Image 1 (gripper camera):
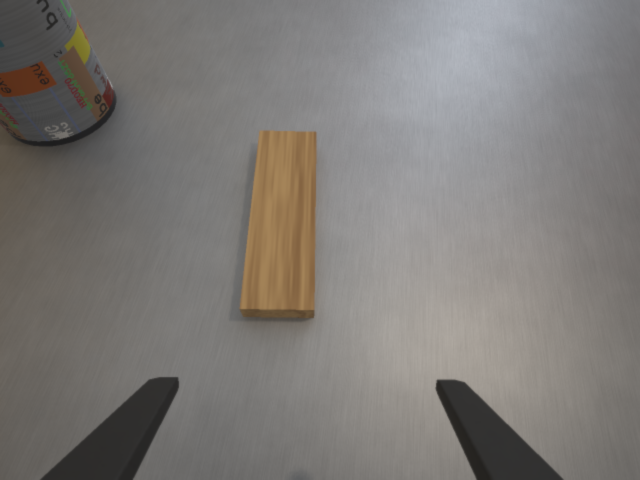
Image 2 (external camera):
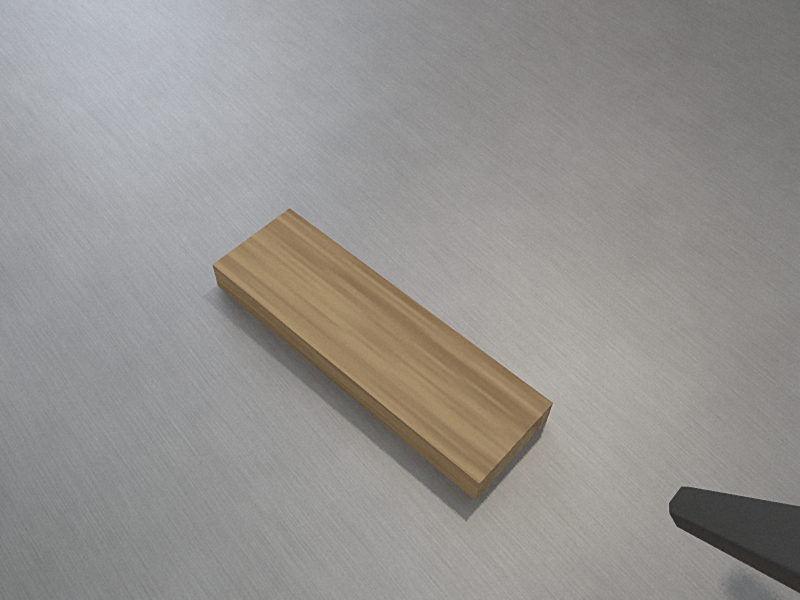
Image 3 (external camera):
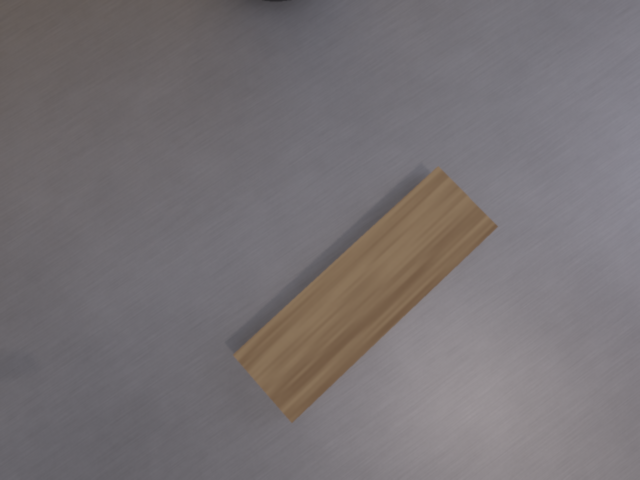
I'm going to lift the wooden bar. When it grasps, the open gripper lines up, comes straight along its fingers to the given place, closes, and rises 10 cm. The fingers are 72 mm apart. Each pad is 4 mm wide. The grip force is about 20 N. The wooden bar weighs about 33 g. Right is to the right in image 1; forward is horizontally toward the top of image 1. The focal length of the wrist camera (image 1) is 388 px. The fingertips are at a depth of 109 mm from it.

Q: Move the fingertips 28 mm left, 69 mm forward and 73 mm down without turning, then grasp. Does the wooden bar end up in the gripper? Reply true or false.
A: true

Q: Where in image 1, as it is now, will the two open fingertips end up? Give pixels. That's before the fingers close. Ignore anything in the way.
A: (187, 269) and (324, 271)

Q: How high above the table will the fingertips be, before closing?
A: 10 mm

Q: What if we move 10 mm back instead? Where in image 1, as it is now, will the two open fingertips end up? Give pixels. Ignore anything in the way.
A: (171, 423) and (441, 425)

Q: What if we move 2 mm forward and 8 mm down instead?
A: (187, 381) and (427, 383)

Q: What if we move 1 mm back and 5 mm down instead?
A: (182, 390) and (431, 392)

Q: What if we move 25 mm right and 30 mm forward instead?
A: (276, 283) and (500, 287)

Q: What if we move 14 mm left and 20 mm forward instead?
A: (143, 314) and (381, 316)

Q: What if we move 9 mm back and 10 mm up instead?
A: (159, 415) and (453, 417)

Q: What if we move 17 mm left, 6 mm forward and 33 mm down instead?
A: (159, 381) and (359, 383)

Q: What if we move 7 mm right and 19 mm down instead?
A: (217, 393) and (440, 394)
